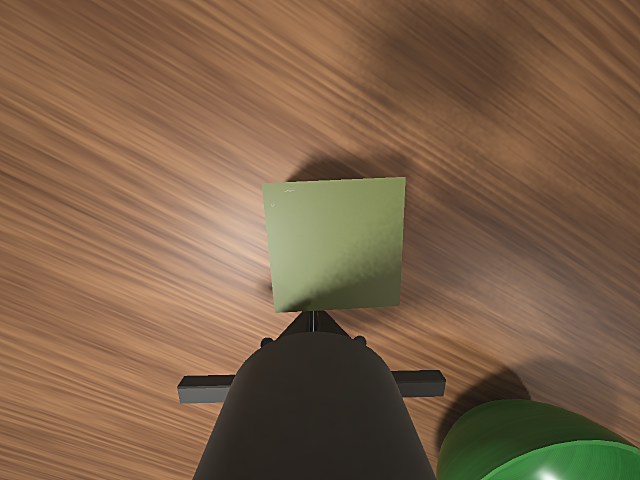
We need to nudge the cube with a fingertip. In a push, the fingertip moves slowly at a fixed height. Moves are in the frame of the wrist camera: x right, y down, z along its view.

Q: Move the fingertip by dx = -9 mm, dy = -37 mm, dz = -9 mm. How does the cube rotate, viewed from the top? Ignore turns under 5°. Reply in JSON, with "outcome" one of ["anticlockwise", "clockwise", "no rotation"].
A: {"outcome": "clockwise"}

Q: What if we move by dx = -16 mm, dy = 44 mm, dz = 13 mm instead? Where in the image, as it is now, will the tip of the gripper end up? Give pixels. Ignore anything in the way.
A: (291, 367)

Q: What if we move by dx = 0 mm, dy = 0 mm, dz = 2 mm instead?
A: (313, 310)

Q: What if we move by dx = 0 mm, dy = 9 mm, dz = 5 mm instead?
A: (313, 321)
